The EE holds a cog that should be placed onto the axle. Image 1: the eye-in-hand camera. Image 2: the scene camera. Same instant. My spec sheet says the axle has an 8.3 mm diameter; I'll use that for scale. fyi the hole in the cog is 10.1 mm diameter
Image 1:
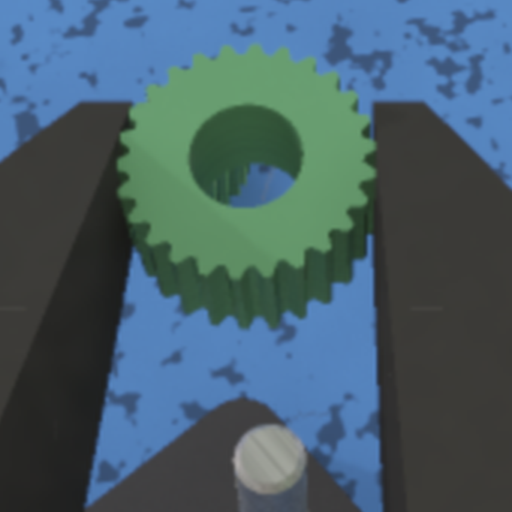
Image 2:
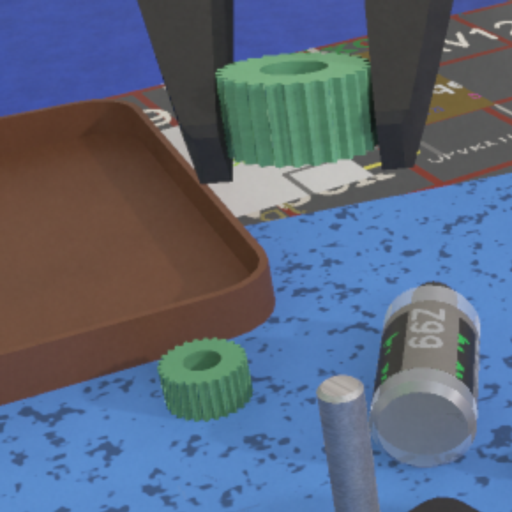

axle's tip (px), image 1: (269, 455)
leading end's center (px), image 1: (253, 212)
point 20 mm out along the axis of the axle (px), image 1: (262, 373)
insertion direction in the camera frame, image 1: [0.00, 0.69, 0.73]
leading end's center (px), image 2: (303, 146)
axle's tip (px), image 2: (339, 385)
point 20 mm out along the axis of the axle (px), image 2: (325, 285)
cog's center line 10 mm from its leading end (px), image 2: (295, 79)
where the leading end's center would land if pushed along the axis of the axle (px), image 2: (339, 396)
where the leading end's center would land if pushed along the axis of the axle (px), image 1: (270, 428)

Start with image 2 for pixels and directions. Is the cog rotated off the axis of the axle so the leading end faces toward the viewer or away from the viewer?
toward

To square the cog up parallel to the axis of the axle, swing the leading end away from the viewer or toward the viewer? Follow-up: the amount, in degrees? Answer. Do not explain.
away, 8°

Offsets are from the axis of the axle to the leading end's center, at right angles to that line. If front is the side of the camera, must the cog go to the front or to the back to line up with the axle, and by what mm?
To the back, 3.3 mm.

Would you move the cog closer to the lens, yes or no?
No

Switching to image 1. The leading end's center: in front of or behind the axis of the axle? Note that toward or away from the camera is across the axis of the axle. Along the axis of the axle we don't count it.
behind
